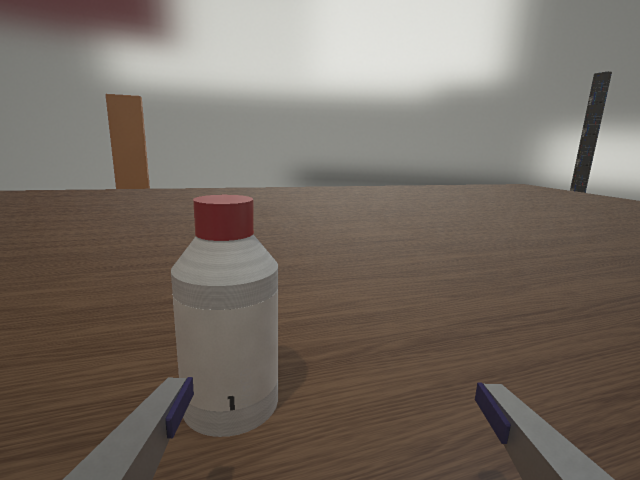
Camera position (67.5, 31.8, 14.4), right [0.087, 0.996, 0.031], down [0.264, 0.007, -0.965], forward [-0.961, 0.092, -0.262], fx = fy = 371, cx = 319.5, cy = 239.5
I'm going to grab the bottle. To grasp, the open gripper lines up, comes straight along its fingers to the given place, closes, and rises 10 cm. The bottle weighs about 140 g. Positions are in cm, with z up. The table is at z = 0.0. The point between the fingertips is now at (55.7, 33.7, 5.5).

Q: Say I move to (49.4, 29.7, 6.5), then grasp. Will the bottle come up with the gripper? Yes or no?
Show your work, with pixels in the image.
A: Open fingertips: (141, 292) and (345, 297)
Their height above the table: 6.5 cm
Way in: clear.
The fingers overlap it by 2.6 cm from their tips.
Width at the pads: 5.1 cm
Once gripped, the pads press on it about 5° from head-on.
Weight: about 140 g
Center of mass: (228, 323)
The pads can hold that.
Answer: Yes

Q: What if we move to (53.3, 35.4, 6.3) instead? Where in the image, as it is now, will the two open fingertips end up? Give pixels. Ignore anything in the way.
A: (245, 331) and (487, 337)

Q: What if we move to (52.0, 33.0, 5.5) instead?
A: (195, 334) and (421, 339)

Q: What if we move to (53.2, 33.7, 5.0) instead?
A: (208, 358) and (445, 363)

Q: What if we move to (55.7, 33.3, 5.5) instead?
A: (181, 385) and (464, 390)

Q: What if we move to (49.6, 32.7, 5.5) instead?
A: (200, 311) and (399, 315)

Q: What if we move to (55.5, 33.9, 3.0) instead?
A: (202, 436) and (466, 440)
